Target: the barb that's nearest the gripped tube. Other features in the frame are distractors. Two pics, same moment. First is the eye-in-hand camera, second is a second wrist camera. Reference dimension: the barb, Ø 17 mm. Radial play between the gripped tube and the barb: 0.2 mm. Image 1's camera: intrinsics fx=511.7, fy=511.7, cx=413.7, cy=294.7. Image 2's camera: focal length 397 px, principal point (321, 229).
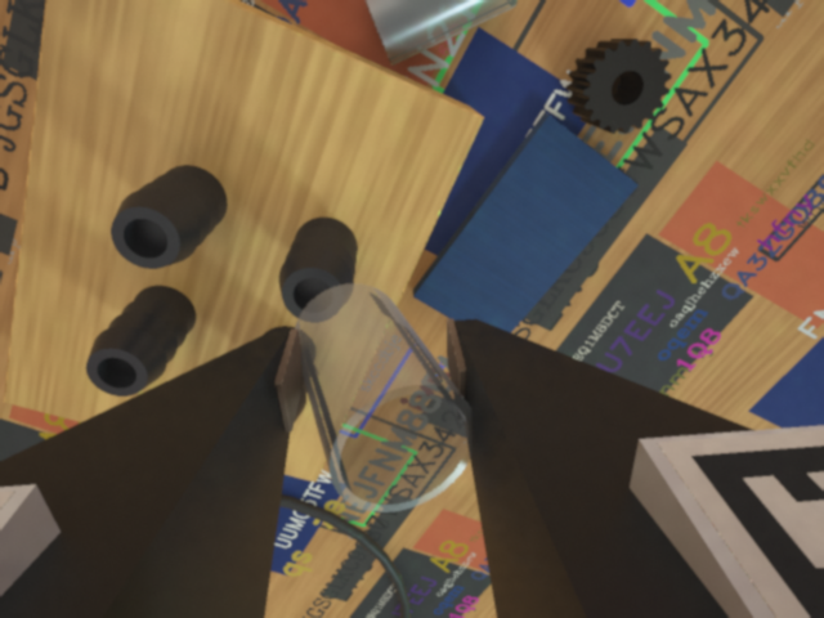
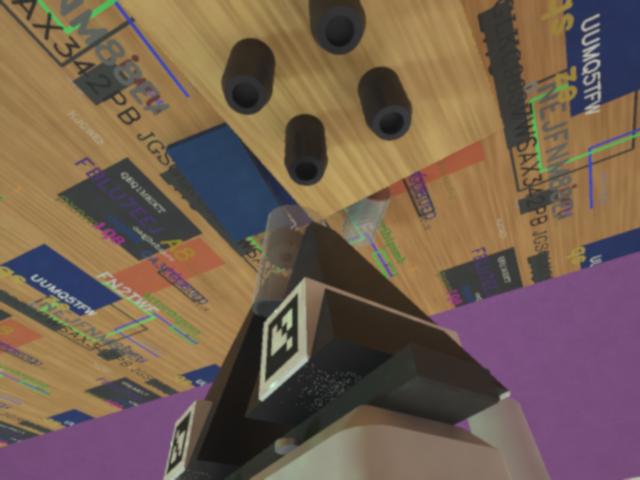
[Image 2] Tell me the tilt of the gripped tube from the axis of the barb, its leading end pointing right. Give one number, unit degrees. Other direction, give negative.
7

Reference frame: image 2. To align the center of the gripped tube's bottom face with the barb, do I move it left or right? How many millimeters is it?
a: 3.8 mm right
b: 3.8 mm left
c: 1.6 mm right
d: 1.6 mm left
a

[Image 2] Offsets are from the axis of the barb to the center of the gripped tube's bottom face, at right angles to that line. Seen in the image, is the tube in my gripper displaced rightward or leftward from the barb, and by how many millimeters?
Leftward, 3.8 mm

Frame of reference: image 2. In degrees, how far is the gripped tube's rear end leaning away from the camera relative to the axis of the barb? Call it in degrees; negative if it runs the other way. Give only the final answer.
15

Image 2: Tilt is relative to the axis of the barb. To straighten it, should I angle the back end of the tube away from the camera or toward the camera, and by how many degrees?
Toward the camera, 15 degrees

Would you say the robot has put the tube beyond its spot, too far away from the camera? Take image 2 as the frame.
Yes

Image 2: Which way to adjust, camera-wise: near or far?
Near.

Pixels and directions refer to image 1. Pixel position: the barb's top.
(312, 295)

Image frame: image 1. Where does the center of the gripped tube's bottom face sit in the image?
(348, 333)

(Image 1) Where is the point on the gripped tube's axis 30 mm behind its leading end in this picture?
(398, 435)

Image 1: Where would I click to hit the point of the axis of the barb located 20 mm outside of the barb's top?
(299, 345)

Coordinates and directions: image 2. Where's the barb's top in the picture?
(306, 171)

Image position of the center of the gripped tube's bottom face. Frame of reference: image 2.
(296, 221)

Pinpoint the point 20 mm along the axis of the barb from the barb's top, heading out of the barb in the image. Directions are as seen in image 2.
(307, 205)

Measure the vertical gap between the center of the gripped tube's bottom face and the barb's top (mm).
18.5 mm

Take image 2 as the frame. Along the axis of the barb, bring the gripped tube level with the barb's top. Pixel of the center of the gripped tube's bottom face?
(296, 189)

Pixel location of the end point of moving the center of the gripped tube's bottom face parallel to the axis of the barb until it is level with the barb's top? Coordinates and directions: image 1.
(353, 289)
